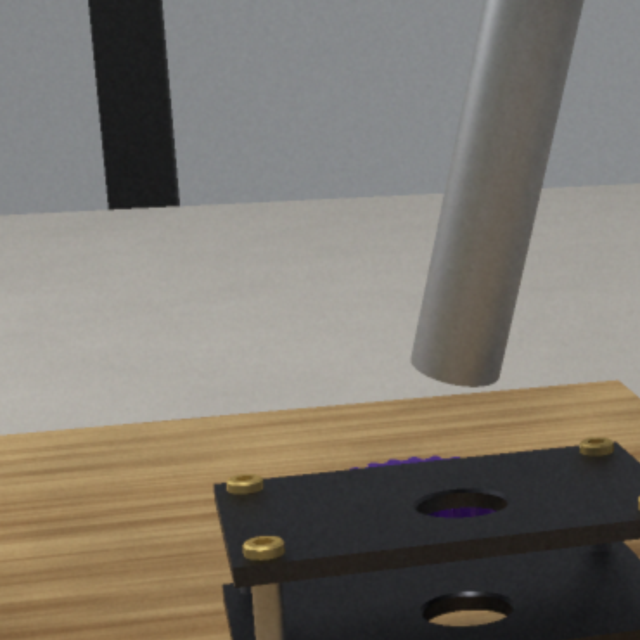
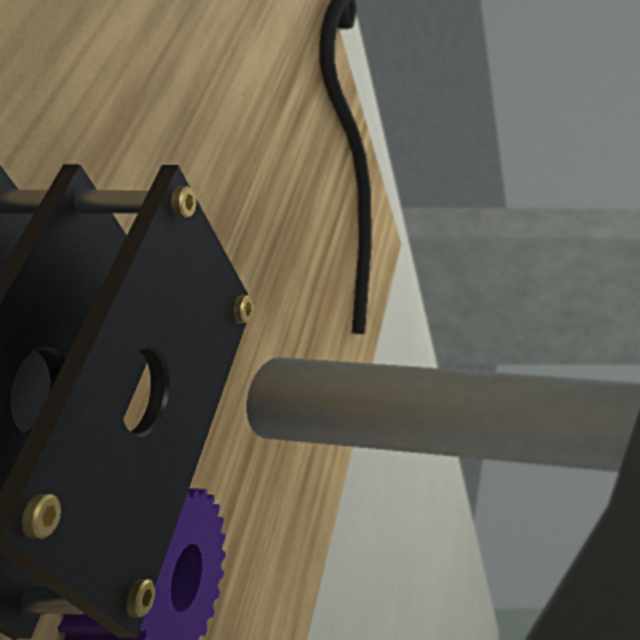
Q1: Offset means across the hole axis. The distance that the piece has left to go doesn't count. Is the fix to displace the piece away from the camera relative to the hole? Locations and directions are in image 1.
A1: No
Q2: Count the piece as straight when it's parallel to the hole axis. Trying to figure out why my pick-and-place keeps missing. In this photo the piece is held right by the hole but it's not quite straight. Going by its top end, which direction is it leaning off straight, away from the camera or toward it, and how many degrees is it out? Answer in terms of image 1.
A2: Toward the camera, 10°
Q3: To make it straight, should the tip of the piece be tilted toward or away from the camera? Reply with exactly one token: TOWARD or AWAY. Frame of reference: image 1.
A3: TOWARD
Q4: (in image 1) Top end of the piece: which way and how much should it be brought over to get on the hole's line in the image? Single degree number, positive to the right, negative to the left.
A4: -14°
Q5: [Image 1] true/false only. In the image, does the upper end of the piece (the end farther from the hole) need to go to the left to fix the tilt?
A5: true
